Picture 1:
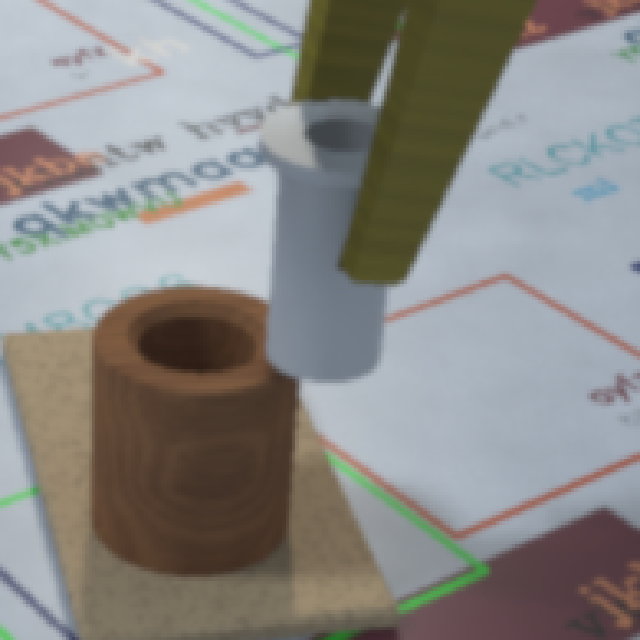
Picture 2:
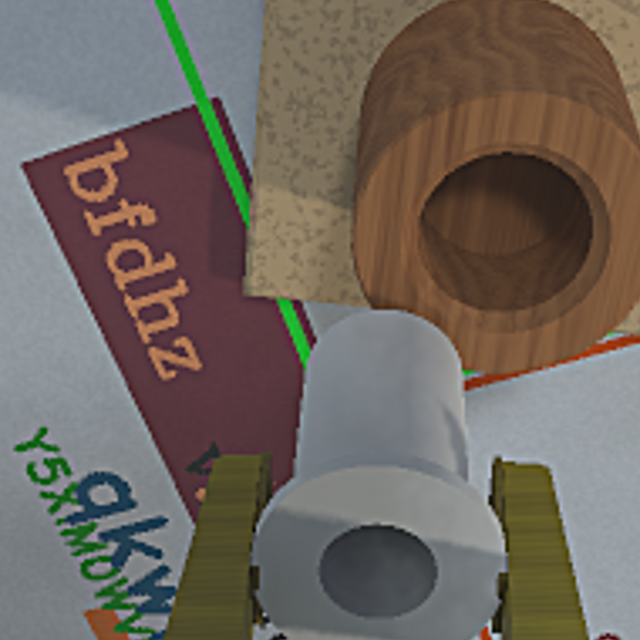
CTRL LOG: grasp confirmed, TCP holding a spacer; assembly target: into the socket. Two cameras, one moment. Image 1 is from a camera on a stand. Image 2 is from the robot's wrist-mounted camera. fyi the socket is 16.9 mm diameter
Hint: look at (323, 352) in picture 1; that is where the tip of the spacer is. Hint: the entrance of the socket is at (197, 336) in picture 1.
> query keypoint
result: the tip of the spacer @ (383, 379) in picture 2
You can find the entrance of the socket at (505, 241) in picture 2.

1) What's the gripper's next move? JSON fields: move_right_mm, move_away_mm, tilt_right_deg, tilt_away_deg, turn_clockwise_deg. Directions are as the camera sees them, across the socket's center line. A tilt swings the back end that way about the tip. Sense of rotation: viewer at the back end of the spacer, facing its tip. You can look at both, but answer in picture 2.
{"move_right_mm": 12.4, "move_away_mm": -13.6, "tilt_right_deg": 0, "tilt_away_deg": 0, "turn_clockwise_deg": 0}

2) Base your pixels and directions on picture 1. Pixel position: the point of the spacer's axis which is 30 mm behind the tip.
(341, 149)

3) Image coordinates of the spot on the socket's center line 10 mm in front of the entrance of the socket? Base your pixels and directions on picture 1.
(200, 272)

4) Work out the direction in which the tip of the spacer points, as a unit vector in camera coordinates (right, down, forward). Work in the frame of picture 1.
[-0.02, 0.78, 0.62]

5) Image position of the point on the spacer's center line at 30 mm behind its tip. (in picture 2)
(378, 558)

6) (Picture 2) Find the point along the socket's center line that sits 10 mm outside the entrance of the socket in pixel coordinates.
(511, 289)

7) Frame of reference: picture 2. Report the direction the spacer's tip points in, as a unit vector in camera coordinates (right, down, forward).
[0.07, -0.55, 0.83]

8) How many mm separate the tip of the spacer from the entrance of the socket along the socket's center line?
2 mm

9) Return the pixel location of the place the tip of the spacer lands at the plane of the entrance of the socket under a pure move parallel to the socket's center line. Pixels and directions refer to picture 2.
(383, 370)

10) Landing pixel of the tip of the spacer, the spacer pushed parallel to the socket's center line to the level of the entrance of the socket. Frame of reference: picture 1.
(322, 363)
